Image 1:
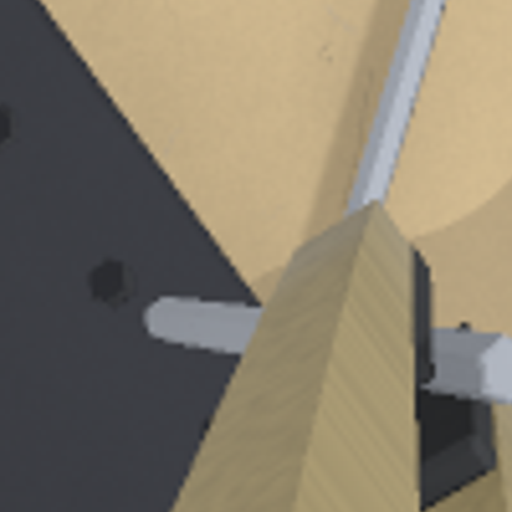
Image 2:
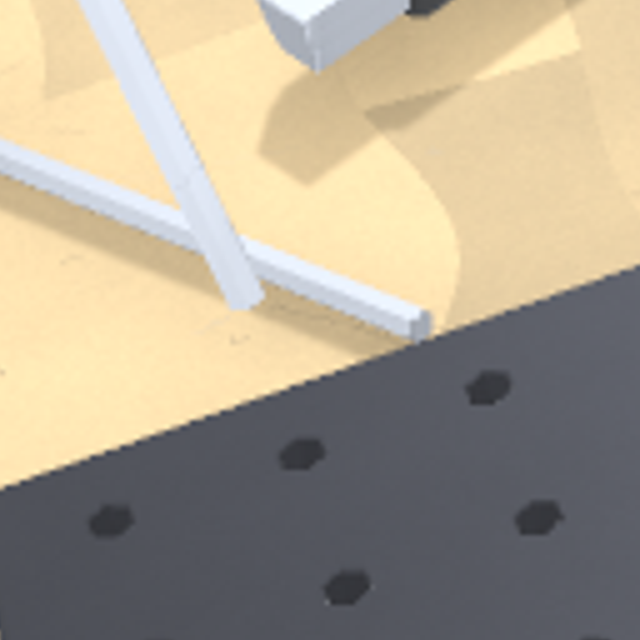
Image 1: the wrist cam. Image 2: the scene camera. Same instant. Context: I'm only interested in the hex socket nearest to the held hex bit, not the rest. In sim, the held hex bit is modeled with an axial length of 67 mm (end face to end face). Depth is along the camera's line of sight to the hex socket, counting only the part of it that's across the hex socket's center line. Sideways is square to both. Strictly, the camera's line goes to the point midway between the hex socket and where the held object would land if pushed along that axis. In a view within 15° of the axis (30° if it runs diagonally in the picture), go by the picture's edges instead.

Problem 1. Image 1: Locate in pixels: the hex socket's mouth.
[112, 283]
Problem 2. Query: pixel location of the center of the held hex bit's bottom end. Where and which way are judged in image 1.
[164, 318]
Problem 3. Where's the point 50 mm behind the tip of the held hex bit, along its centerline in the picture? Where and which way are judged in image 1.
[387, 352]
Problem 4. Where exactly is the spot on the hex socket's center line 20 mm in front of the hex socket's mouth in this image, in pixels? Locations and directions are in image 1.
[161, 310]
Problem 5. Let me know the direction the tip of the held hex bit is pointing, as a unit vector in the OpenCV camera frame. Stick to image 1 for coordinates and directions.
[-0.40, 0.03, 0.92]
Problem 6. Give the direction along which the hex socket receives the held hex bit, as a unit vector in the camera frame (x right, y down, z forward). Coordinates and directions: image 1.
[-0.36, -0.06, 0.93]
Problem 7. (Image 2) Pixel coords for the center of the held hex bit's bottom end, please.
[246, 299]
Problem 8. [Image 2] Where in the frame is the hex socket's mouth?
[301, 453]
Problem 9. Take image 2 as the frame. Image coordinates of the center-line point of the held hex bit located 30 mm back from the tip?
[115, 31]
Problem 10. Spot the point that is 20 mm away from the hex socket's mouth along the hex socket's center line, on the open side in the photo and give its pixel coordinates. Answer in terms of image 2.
[233, 295]
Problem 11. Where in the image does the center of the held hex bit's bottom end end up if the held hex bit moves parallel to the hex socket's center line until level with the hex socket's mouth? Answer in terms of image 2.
[311, 450]
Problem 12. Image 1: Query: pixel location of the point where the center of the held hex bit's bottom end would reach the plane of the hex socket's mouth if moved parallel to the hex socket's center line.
[117, 292]
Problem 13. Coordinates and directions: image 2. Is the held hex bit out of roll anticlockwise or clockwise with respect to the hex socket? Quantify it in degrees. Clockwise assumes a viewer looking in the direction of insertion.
Unclear from this view: somewhere between 8° clockwise and 22° anticlockwise. I'd look again from closer, or from another side.
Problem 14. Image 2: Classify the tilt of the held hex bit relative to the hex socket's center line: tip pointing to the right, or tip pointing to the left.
right
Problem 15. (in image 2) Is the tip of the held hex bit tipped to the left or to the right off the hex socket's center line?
right
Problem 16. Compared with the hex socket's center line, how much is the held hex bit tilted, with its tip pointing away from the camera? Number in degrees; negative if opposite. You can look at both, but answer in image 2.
-5
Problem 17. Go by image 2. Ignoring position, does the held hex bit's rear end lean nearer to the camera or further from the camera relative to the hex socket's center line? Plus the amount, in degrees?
further, 5°
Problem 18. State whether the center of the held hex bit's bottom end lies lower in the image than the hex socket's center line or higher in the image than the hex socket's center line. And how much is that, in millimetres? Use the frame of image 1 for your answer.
lower, 1 mm
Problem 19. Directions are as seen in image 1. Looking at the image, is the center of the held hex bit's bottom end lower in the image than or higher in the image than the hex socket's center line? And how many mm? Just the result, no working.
lower, 1 mm
